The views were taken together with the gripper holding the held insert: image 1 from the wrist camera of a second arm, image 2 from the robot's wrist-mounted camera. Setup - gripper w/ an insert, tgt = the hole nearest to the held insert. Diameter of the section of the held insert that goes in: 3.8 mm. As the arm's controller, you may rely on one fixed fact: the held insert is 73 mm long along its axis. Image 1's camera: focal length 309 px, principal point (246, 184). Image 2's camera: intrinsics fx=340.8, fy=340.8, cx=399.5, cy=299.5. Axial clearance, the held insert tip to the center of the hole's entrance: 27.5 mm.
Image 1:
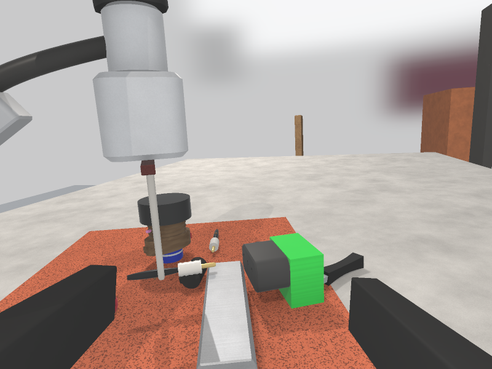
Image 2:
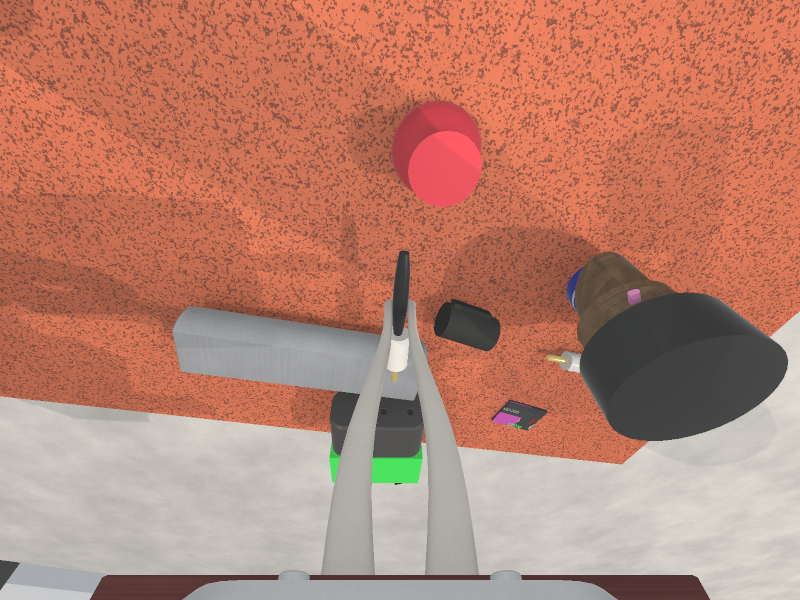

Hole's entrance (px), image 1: (247, 262)
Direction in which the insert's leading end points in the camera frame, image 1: [0.97, -0.10, 0.21]
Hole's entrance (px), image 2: (383, 411)
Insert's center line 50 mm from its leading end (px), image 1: (156, 273)
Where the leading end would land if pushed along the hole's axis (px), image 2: (391, 413)
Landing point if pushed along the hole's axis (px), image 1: (246, 259)
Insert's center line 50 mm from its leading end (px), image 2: (400, 300)
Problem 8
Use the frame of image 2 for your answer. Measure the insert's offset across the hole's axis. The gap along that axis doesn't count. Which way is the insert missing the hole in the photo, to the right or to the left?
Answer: It's missing it to the right.
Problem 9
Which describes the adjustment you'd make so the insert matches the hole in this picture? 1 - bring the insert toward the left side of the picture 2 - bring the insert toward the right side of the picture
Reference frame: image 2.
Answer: 1
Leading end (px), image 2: (394, 380)
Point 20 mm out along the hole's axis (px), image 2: (385, 387)
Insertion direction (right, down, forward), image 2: [-0.06, 0.81, 0.59]
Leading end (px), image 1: (215, 264)
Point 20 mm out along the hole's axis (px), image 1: (225, 266)
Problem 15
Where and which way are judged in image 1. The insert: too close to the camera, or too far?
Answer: Too far
